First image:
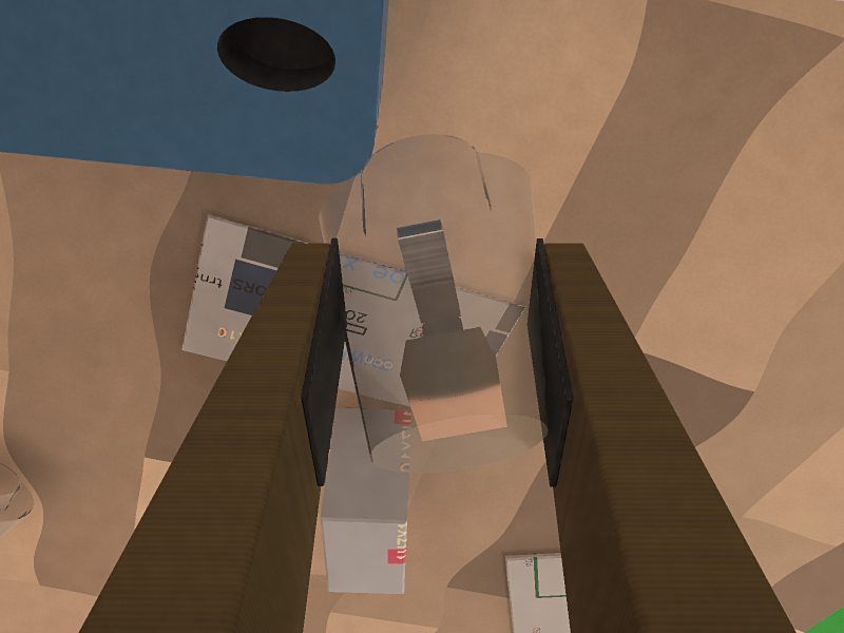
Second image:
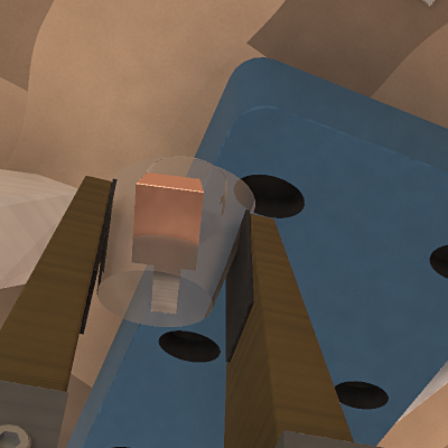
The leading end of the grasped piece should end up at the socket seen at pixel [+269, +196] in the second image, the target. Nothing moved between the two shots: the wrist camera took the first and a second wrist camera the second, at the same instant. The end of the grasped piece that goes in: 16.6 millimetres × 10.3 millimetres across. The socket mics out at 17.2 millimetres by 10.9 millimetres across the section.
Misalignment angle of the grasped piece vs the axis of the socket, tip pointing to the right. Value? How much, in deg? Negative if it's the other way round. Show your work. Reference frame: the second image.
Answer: Tip at (187, 179)
30 mm back along its center line: (167, 252)
If it were straight, that would be at (180, 274)
The difference has a component of 11.2 px to the left
At about 5.97 px/mm, that's 11.2 / 5.97 = 1.9 mm
Its rear end leans asin(1.9 / 30) = 4° that way, so its tip points to the right
So: 4
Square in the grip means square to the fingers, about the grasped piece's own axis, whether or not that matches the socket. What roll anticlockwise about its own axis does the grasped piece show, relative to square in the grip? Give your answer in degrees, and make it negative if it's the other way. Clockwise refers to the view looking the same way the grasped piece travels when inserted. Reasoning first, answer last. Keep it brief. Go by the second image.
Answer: Across its tip, its midline runs from (148, 174) to (225, 184)
Square in the fingers, that would run from (149, 168) to (224, 189)
So it's rolled about 9° anticlockwise
So: 9
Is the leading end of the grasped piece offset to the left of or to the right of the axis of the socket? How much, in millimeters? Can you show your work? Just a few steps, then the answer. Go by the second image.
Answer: Tip at (187, 179), socket at (269, 196)
Gap along the axis ≈ 15.6 mm
Pushed straight in, it lands at (189, 140)
Its miss has a component of 78.8 px to the left
Scale that way ≈ 4.48 px/mm
Offset = 78.8 / 4.48 = 17.6 mm
So: Left, 17.6 mm
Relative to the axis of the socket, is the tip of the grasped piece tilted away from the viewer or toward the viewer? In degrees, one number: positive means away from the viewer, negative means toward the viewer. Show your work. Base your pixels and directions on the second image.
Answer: Tip at (187, 179)
30 mm back along its center line: (167, 252)
If it were straight, that would be at (180, 274)
The difference has a component of 20.9 px toward the viewer
At about 4.67 px/mm, that's 20.9 / 4.67 = 4.5 mm
Its rear end leans asin(4.5 / 30) = 9° that way, so its tip points away from the viewer
So: 9
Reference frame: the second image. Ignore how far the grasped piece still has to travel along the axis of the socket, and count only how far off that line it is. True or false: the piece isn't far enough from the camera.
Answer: True
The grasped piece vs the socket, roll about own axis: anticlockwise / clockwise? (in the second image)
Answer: Anticlockwise
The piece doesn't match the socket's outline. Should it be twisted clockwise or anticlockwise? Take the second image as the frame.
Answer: clockwise
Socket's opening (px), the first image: (276, 55)
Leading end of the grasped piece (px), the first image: (419, 165)
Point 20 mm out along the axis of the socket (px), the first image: (249, 117)
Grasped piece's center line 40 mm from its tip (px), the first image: (453, 406)
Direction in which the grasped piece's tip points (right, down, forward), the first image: [-0.09, -0.75, 0.66]
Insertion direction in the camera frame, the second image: [-0.02, -0.61, 0.79]
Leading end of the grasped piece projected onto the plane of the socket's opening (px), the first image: (421, 114)
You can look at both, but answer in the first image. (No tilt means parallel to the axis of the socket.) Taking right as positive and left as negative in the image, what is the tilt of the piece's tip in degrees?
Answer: -8°
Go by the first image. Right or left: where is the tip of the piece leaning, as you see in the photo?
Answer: left
